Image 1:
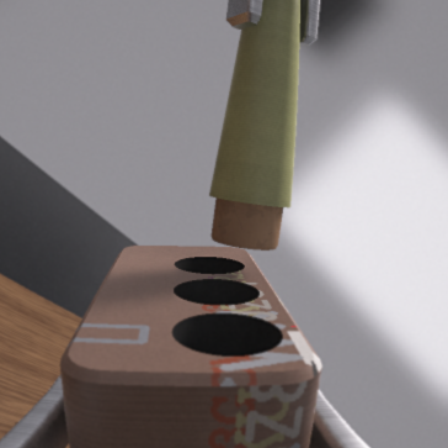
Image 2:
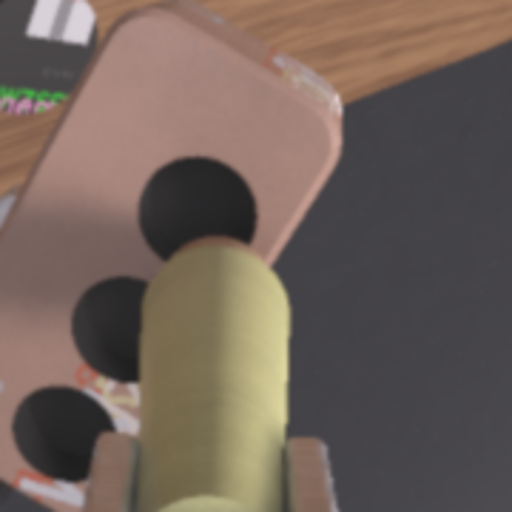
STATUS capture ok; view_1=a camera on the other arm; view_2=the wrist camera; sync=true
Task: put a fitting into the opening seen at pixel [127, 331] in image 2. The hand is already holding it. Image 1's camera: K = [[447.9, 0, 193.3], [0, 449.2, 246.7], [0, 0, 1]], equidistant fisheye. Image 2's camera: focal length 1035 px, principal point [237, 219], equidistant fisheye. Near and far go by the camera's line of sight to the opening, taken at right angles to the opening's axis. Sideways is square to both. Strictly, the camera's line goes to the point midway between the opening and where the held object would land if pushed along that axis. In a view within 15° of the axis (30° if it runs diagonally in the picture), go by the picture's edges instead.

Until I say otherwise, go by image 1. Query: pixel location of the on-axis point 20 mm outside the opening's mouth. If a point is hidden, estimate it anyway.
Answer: [219, 206]
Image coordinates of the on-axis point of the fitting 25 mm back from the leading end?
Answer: [256, 152]
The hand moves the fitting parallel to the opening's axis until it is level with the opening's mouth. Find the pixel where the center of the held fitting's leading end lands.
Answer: [242, 271]
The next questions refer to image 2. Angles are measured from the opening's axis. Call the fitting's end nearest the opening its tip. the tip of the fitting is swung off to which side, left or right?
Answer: left
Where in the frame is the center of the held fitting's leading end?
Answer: [216, 289]
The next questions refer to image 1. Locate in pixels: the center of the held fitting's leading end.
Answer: [244, 243]
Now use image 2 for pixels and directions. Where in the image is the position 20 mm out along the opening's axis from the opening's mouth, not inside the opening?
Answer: [102, 376]
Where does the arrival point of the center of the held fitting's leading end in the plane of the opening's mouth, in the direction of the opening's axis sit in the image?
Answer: [221, 274]
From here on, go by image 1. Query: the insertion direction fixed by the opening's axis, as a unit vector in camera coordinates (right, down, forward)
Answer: [-0.02, 0.98, 0.21]
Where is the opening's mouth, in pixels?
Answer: [216, 291]
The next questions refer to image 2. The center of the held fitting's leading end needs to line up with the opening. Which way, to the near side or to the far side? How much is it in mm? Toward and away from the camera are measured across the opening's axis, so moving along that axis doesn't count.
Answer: 17 mm to the far side
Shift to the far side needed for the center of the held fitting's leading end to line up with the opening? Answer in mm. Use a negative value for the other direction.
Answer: 17
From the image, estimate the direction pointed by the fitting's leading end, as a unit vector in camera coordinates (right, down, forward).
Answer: [-0.01, -0.28, 0.96]
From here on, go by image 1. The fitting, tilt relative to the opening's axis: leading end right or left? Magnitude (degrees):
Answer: 5° left
